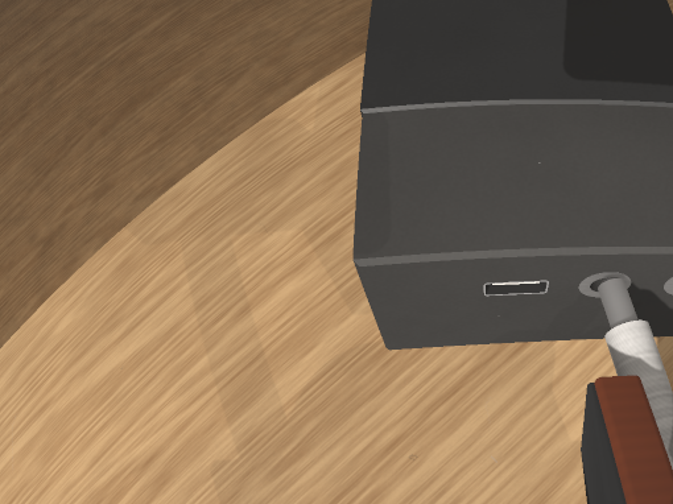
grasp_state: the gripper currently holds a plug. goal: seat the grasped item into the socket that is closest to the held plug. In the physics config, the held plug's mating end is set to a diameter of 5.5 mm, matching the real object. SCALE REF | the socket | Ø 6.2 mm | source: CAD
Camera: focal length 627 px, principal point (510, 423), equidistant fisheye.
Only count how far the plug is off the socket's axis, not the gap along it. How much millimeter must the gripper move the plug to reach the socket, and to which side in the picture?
1.0 mm to the left

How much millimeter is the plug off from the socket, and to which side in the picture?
1.0 mm to the right

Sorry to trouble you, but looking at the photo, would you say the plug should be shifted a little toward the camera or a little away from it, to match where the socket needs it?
away

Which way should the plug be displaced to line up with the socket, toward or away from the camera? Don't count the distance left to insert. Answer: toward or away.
away

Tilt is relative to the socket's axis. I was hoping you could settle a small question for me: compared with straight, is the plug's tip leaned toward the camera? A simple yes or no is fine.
Yes

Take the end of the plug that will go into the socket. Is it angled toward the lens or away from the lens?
Toward the lens

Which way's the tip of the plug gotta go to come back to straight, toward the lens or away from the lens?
Away

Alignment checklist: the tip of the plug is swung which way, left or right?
left

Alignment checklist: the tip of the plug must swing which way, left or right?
right

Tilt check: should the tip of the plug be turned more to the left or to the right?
right
